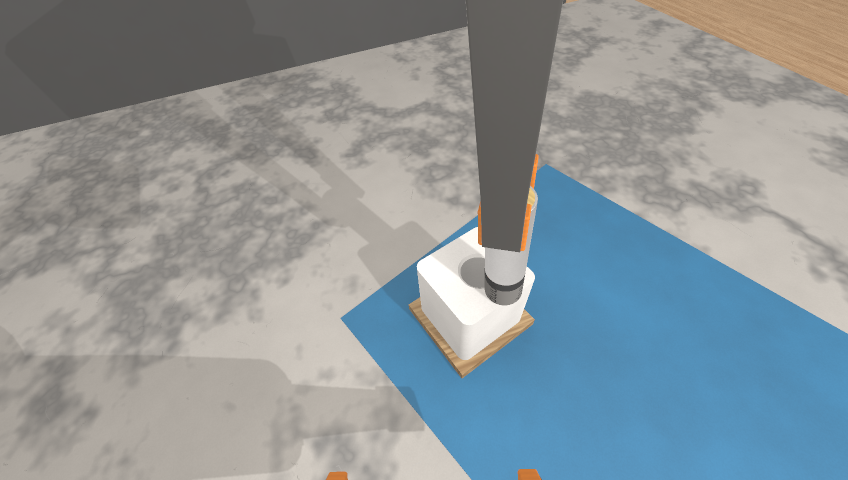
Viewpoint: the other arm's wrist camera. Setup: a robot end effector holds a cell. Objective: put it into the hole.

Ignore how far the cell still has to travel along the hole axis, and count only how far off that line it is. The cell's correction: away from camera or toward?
Away from the camera.
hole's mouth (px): (478, 270)
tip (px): (503, 289)
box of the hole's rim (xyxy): [460, 255, 497, 286]
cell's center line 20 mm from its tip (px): (505, 266)
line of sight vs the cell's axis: 30°
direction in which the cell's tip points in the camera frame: [0.13, 0.61, 0.78]

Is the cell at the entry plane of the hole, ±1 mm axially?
yes
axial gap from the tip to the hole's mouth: 0.8 mm
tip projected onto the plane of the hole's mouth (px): (503, 290)
